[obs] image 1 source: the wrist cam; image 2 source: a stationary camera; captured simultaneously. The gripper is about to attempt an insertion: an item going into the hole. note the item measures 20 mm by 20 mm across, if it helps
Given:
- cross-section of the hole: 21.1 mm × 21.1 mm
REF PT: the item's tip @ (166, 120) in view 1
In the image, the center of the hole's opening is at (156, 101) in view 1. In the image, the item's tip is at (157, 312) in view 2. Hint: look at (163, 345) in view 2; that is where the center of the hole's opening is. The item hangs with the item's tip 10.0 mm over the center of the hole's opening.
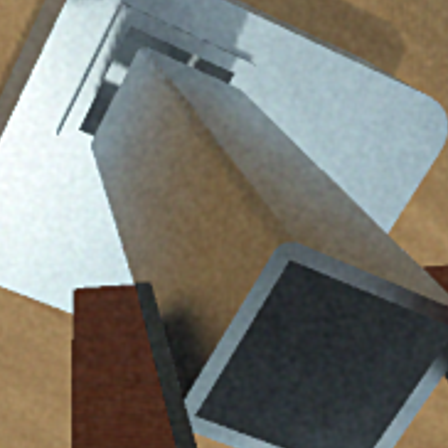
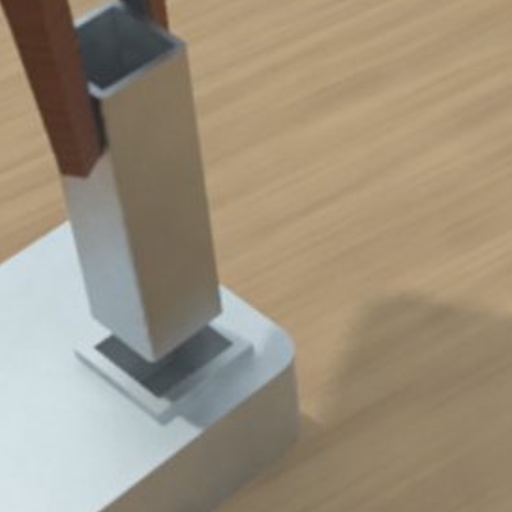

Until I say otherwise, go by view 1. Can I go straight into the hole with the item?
Yes. It's lined up and straight, so guide it straight in.

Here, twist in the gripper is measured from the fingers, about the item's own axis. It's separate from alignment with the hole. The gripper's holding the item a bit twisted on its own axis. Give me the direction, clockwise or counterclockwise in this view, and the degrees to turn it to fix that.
Counterclockwise, 28°

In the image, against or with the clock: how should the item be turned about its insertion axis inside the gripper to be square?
against the clock
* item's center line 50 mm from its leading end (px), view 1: (260, 270)
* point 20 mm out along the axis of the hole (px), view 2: (151, 279)
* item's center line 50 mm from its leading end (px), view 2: (122, 125)
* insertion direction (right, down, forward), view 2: [0.00, 0.62, 0.79]
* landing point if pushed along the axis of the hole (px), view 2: (162, 345)
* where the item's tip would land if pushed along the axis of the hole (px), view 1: (155, 102)
